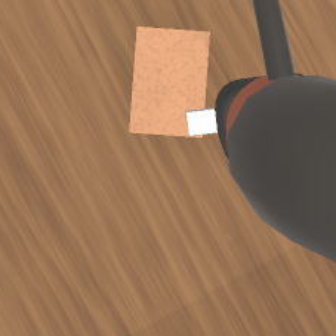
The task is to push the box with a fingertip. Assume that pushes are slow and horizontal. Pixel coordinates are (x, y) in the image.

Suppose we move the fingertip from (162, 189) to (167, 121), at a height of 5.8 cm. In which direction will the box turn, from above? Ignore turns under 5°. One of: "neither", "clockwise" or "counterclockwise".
neither
